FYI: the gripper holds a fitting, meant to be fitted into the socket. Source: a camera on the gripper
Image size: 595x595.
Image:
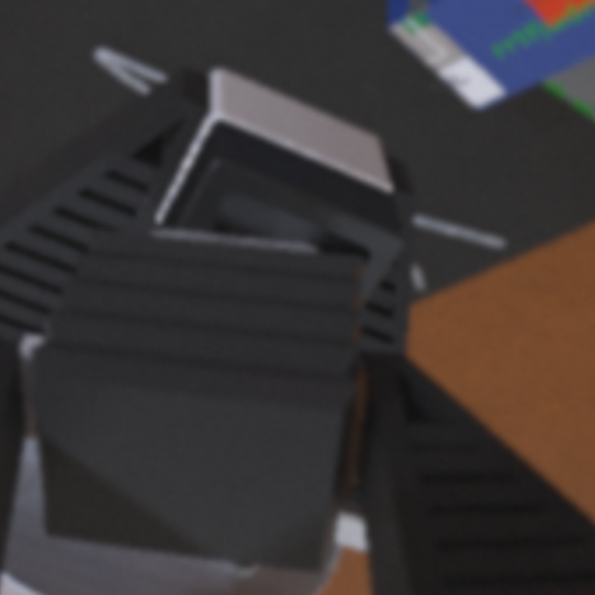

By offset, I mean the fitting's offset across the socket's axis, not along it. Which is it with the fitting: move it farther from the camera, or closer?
Move it farther from the camera, 2.3 mm.
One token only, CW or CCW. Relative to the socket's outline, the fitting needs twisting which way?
CW
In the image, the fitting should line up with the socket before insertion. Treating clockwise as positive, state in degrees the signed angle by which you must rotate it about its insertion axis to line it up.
+23°
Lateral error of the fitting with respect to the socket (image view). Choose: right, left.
Left
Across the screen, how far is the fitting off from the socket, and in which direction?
5.0 mm to the left
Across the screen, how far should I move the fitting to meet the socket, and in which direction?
5.0 mm to the right
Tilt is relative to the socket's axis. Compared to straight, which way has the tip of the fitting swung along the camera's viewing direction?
Away from the camera
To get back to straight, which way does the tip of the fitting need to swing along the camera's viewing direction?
Toward the camera
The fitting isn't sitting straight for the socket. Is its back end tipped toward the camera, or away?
Toward
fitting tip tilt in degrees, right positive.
8
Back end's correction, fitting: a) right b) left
a
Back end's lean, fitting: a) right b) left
b
